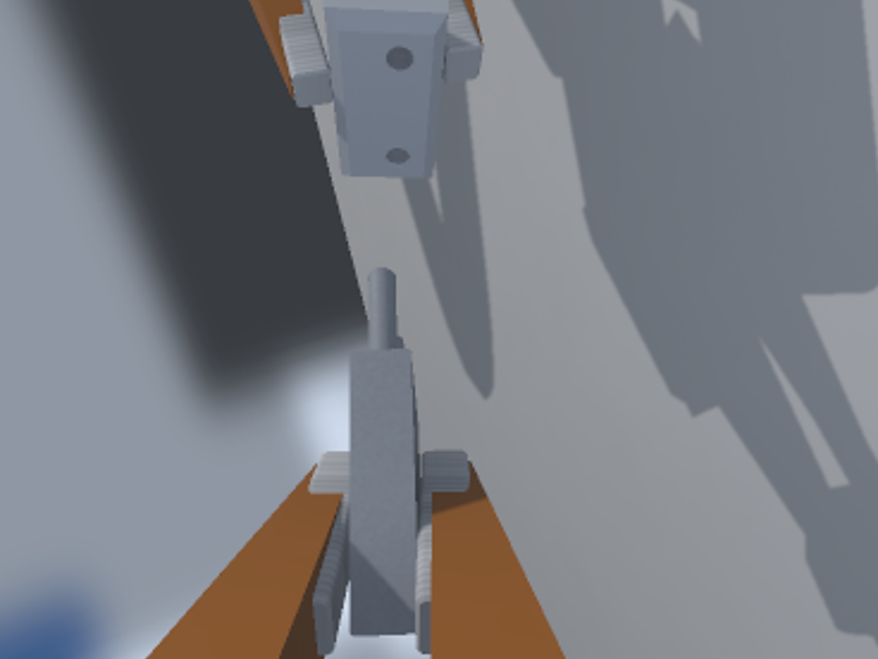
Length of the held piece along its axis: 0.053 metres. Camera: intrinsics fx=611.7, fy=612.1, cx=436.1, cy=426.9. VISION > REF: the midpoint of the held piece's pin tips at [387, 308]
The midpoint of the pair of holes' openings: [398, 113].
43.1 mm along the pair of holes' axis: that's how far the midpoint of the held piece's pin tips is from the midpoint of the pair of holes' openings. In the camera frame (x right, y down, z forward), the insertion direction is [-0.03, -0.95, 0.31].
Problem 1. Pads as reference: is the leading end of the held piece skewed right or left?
Left
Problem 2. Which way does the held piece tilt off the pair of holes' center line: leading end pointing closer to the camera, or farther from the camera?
Closer
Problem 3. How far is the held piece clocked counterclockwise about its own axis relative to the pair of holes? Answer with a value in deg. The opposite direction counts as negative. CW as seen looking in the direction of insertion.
4.3
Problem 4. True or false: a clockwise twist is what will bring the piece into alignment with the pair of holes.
True
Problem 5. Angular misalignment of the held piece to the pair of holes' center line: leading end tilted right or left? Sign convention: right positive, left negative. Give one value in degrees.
-1.0
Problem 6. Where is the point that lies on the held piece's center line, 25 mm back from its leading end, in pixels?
[390, 448]
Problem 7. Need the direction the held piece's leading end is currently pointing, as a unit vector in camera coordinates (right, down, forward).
[-0.04, -0.96, 0.29]
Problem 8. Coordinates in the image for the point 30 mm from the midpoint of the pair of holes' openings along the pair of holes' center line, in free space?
[399, 244]
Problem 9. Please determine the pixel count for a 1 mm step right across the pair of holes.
5.1
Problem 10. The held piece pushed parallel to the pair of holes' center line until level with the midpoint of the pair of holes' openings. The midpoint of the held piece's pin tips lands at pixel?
[387, 112]
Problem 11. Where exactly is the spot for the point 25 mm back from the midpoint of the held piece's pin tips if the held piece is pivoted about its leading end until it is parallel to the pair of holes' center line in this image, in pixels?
[387, 447]
